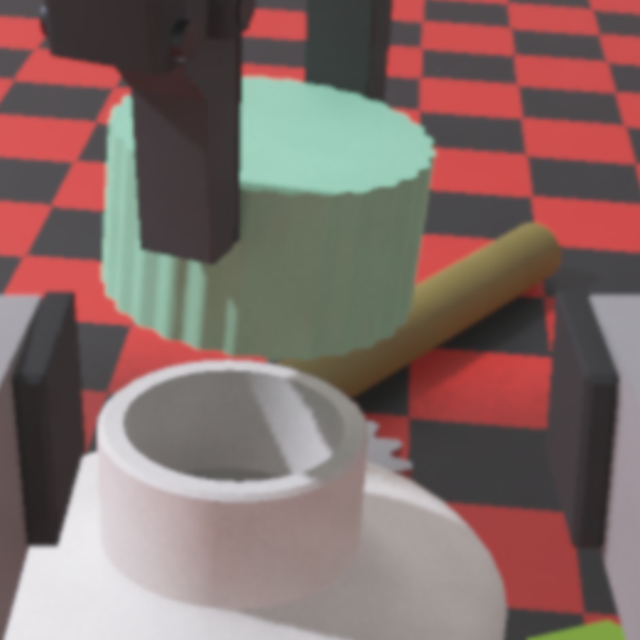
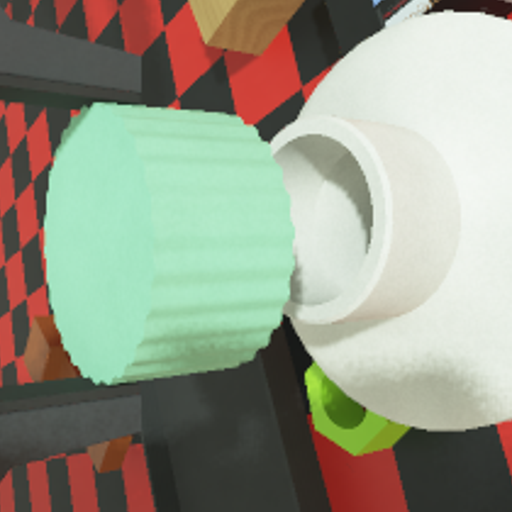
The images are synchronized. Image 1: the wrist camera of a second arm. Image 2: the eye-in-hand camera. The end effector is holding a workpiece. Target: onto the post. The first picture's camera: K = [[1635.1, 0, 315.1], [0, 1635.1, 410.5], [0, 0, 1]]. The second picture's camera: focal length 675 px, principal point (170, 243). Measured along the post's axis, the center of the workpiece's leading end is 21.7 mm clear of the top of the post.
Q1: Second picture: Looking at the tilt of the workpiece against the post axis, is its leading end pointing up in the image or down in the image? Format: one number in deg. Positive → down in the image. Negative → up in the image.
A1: -1

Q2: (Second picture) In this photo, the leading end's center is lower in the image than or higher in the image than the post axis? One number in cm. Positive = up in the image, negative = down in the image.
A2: -0.42

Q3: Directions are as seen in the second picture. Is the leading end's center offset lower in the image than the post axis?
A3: Yes

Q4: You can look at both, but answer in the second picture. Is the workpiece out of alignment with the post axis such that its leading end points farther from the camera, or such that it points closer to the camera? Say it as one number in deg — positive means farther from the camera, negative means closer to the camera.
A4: -3

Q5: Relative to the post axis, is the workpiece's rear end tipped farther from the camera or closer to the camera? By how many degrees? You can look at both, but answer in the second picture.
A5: Farther, 3 degrees

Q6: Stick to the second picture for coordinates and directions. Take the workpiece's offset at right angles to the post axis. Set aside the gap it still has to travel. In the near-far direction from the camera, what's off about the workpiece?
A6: It's too far from the camera.

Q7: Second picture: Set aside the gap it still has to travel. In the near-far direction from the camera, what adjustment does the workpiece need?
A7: Move it nearer the camera.
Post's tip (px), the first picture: (234, 422)
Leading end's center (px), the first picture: (257, 286)
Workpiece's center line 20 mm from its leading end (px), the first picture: (270, 159)
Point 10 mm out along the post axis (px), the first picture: (236, 365)
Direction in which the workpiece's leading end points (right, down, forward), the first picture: [-0.11, 0.86, 0.49]
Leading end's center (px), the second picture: (213, 241)
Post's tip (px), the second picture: (305, 220)
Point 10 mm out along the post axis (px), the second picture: (267, 219)
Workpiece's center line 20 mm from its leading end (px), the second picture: (113, 243)
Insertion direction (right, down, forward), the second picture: [0.85, 0.00, 0.53]
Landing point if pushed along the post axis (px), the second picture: (301, 241)
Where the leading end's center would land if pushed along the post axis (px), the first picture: (252, 412)

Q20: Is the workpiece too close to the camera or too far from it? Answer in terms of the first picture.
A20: Too far

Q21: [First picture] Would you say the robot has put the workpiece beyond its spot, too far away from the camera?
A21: Yes

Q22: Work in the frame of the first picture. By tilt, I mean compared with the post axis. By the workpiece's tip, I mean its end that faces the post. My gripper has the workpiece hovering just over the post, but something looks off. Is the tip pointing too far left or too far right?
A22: Too far left.
